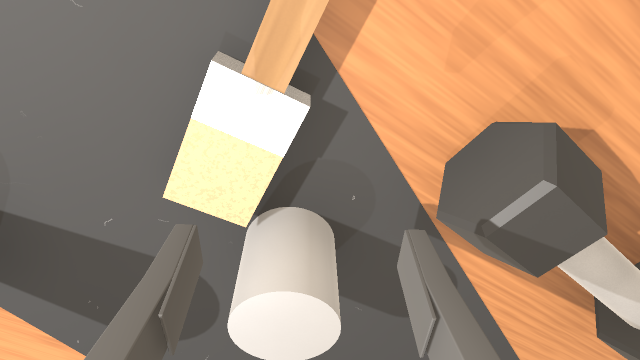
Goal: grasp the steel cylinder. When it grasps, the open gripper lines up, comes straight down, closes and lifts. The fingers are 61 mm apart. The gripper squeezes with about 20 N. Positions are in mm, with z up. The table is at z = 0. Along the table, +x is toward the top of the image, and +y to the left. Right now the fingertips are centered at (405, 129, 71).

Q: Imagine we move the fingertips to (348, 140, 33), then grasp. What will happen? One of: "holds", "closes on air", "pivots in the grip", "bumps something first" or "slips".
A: holds

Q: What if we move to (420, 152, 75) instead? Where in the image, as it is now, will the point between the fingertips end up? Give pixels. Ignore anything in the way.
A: (214, 219)

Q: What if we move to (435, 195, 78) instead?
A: (28, 182)

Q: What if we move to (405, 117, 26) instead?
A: (333, 169)

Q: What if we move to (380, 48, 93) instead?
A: (573, 357)
